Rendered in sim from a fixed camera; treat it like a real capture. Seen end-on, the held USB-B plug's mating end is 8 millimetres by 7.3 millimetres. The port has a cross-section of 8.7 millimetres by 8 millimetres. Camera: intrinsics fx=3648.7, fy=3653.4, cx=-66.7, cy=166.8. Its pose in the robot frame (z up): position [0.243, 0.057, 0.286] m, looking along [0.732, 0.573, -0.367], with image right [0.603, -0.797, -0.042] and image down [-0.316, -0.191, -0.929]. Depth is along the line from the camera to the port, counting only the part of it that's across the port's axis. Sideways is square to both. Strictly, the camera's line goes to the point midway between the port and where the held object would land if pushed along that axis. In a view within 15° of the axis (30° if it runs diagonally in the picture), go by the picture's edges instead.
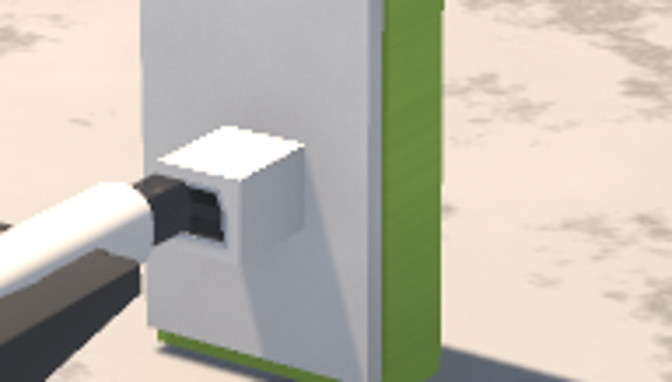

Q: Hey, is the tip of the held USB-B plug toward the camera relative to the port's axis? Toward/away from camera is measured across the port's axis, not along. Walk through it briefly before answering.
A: Tip at (170, 198), port at (199, 212)
Gap along the axis ≈ 8.5 mm
Pushed straight in, it lands at (203, 181)
Its miss has a component of 18.0 px toward the camera
Scale that way ≈ 4.93 px/mm
Offset = 18.0 / 4.93 = 3.7 mm
Final answer: Yes
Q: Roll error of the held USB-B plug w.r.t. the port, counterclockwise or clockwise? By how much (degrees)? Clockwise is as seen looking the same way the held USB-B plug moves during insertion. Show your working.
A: Across its tip, its midline runs from (170, 221) to (170, 176)
Matched to the port, that would run from (170, 221) to (170, 176)
So it's rolled about 0°
Final answer: 0°
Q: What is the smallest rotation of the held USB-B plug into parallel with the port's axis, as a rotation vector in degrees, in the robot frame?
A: [0, -1, -1]
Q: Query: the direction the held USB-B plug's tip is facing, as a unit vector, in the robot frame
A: [1.00, -0.03, -0.02]
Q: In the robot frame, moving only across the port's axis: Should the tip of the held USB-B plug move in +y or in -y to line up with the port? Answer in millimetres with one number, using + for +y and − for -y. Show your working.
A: Move down in the image ≈ 4.0 mm, along [-0.02, -0.57, -0.82]
Move away from the camera ≈ 3.7 mm, along [0.03, 0.82, -0.57]
y: 4.0 × -0.57 + 3.7 × 0.82 = 0.8 mm
Final answer: 0.8
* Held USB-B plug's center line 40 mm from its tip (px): (9, 282)
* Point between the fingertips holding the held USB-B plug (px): (66, 252)
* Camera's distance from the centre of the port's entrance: 56.1 cm
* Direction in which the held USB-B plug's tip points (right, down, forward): [0.62, -0.29, 0.73]
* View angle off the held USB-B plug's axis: 40°
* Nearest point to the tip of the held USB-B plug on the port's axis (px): (167, 230)
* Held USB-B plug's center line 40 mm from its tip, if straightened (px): (7, 287)
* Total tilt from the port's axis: 1°
